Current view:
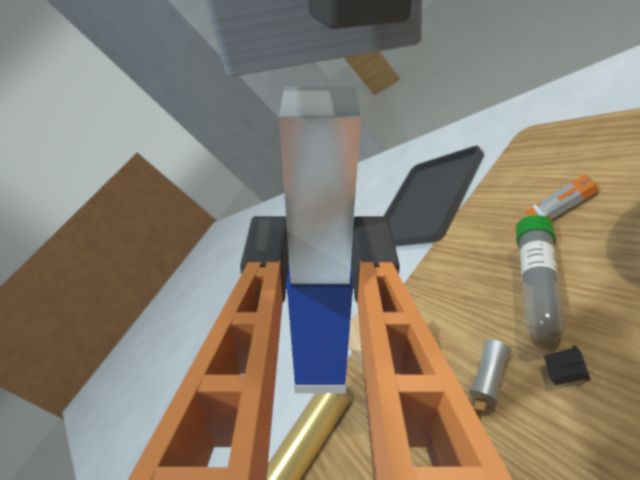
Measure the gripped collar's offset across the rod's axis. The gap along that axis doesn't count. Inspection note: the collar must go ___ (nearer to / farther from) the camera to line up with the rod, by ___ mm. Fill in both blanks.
Nearer to, 5.0 mm

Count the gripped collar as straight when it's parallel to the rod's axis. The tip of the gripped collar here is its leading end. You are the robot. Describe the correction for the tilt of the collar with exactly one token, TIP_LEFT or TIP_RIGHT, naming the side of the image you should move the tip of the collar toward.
TIP_LEFT
